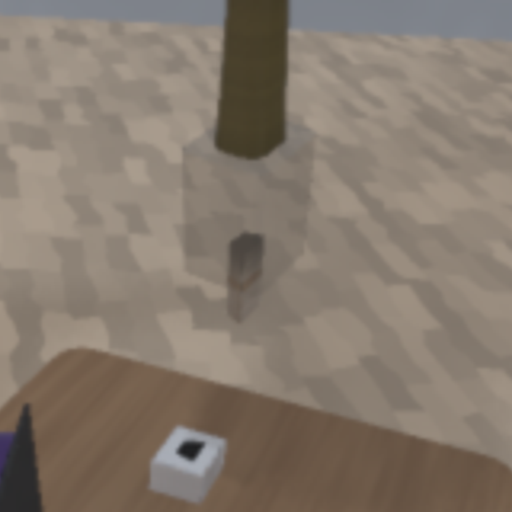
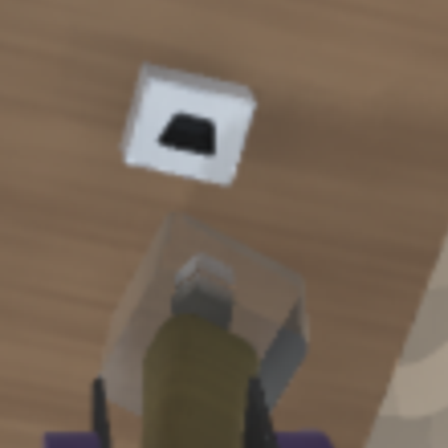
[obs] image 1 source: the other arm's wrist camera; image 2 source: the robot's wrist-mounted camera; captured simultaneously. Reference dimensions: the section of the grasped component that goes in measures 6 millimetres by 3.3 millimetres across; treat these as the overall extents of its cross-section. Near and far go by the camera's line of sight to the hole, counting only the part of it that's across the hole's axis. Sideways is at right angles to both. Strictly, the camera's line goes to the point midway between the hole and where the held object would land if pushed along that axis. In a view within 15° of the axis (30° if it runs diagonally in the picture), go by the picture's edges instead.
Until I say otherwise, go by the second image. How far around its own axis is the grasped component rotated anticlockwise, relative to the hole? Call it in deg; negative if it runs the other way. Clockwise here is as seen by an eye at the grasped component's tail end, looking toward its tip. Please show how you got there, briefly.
Across its tip, its midline runs from (183, 261) to (236, 288)
Matched to the hole, that would run from (180, 267) to (239, 282)
So it's rolled about 12° clockwise
Final answer: -12
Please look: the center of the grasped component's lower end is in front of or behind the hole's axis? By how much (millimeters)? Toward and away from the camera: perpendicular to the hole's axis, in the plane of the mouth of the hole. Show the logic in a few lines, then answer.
The second image: tip at (209, 275), hole at (190, 133)
The first image: tip at (241, 311), hole at (189, 449)
Let g be the gap along the axis, d the offset away from the second image's camera, and s the offset to the right in the second image
s ≈ -3.2 mm
In the second image it looks 12.9 mm out along the axis: 0.31 g + 0.95 d + 0.03 s = 12.9
In the first image it looks 21.7 mm out along the axis: 0.82 g + 0.19 d + 0.53 s = 21.7
Solving: g = 27.4 mm, d = 4.7 mm
Final answer: behind, 4.7 mm
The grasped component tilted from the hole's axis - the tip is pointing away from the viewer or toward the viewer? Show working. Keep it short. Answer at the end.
Tip at (209, 275)
30 mm back along its center line: (198, 383)
If it were straight, that would be at (255, 406)
The difference has a component of 39.9 px toward the viewer
At about 10.84 px/mm, that's 39.9 / 10.84 = 3.7 mm
Its tail end leans asin(3.7 / 30) = 7° that way, so its tip points away from the viewer
Final answer: away
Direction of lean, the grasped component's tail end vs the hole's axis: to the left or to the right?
left
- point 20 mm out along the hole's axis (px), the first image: (200, 345)
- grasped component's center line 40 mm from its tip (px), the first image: (256, 22)
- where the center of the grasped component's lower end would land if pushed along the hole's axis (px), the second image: (178, 185)
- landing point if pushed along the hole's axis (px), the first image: (221, 457)
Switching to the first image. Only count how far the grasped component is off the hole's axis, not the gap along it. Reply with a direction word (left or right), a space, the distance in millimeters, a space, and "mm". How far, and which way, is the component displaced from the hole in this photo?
right 5.7 mm
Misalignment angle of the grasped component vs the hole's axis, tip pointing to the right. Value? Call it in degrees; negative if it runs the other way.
+4
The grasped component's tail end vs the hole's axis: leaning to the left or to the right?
left
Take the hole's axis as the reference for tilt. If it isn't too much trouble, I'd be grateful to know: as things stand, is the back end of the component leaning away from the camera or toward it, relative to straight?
Toward
